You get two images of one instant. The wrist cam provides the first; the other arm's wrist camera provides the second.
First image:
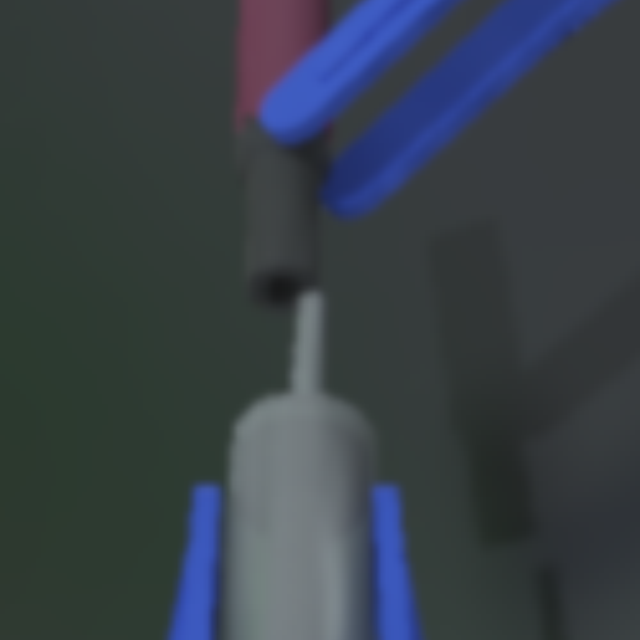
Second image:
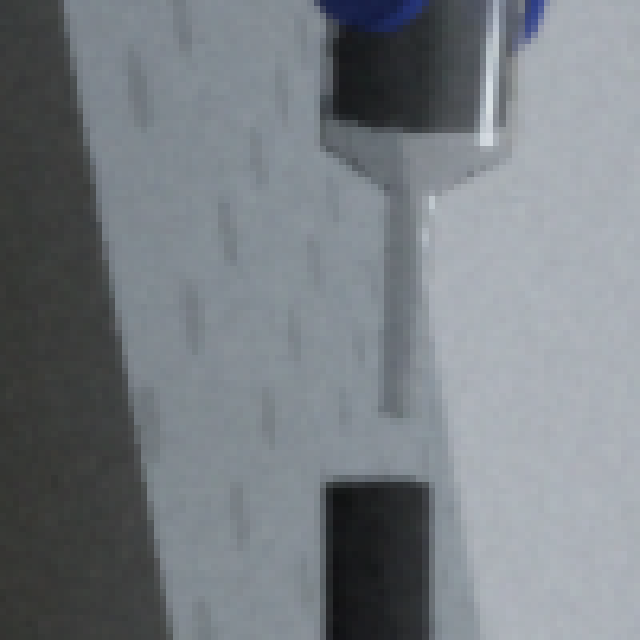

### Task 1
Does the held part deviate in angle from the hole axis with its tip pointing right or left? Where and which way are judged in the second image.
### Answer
left

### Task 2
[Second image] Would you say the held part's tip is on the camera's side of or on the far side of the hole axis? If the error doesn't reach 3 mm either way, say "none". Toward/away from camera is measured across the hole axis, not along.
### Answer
camera's side

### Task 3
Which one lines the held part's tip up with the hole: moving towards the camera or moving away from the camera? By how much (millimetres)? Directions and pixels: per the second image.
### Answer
away, 4.5 mm

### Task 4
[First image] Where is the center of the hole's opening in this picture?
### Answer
[283, 290]

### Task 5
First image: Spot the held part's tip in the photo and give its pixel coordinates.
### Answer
[313, 302]

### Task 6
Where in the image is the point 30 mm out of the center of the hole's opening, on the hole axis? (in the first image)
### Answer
[282, 514]

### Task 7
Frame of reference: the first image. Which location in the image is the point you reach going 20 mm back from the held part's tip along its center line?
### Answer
[305, 448]

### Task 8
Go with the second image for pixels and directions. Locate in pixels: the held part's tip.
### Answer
[398, 416]

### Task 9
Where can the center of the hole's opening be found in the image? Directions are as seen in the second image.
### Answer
[378, 481]

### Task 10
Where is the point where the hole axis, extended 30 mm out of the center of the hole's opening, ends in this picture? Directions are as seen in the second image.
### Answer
[383, 72]

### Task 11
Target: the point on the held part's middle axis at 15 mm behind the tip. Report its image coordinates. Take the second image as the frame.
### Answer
[412, 207]

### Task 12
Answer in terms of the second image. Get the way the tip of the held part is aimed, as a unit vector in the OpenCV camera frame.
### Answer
[-0.06, 0.99, 0.16]

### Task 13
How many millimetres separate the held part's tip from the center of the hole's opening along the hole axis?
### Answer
5.1 mm

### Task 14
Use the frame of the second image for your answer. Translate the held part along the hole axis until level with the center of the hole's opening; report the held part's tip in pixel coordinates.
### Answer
[397, 486]

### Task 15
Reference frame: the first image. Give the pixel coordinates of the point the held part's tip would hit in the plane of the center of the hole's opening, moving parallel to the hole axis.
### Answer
[313, 267]
